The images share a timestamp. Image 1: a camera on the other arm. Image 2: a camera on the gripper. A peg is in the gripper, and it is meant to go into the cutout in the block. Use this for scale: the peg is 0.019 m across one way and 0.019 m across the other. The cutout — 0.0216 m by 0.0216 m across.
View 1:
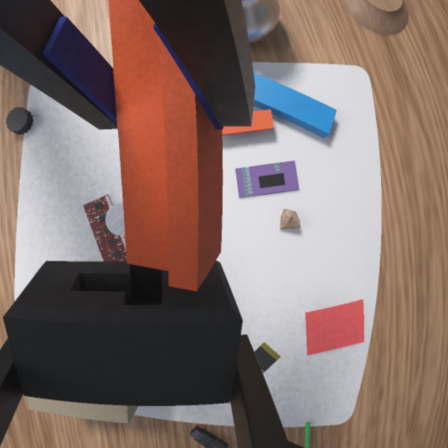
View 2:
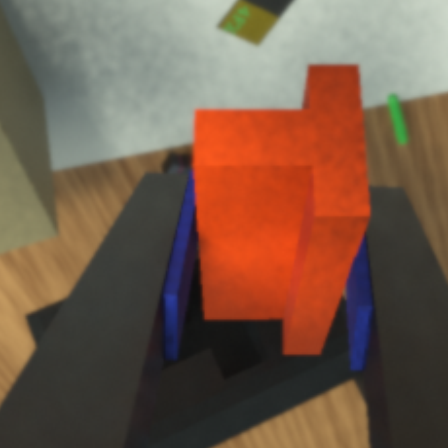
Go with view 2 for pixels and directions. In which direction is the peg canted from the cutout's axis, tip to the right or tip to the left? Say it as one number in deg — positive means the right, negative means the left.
-0.5

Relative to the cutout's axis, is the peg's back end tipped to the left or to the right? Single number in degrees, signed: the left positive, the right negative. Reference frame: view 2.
-0.5

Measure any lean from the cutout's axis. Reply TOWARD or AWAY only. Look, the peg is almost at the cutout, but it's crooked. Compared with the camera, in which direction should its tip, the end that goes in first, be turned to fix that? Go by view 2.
TOWARD

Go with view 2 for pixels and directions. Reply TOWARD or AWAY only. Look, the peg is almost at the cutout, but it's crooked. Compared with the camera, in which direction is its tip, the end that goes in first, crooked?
AWAY

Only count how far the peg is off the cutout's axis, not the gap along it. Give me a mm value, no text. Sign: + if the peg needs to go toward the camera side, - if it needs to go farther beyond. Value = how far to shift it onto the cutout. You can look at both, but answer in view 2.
2.5

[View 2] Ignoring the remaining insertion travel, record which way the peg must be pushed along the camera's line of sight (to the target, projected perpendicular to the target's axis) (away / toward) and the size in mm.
Toward, 2.5 mm

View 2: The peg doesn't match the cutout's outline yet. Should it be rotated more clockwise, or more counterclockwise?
It should be rotated more counterclockwise.

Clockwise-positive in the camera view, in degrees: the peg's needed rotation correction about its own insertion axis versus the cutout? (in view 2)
-24.2°
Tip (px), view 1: (170, 263)
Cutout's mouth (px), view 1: (117, 282)
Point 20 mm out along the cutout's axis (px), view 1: (112, 202)
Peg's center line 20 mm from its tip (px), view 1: (168, 177)
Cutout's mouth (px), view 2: (187, 328)
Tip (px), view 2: (261, 298)
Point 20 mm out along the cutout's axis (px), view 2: (180, 287)
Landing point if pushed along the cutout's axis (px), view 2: (260, 309)
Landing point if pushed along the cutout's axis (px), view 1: (170, 286)

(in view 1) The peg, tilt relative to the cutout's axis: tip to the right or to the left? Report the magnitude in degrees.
0.6° right
